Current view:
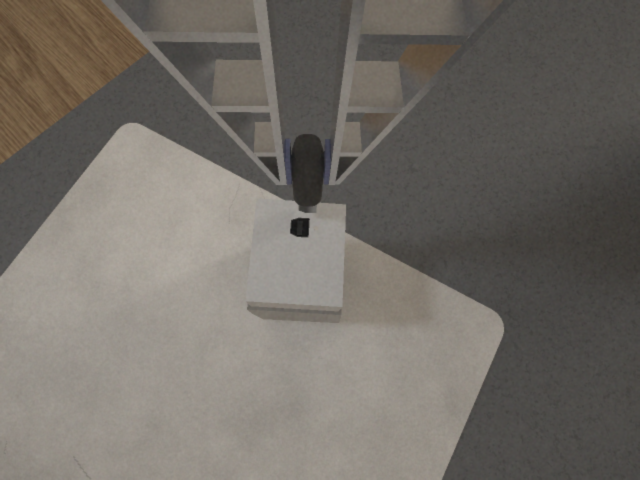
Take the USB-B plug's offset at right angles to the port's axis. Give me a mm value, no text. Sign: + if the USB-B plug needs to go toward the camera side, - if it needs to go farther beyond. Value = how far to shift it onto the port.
8
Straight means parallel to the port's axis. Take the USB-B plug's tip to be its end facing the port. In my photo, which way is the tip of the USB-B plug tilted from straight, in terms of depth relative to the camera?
Toward the camera
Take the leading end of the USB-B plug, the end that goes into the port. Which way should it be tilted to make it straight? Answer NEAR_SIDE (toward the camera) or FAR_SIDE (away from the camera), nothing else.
FAR_SIDE
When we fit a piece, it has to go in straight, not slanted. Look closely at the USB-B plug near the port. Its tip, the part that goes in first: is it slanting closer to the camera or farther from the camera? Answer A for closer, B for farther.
A
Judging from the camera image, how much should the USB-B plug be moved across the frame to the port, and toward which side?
3 mm toward the left
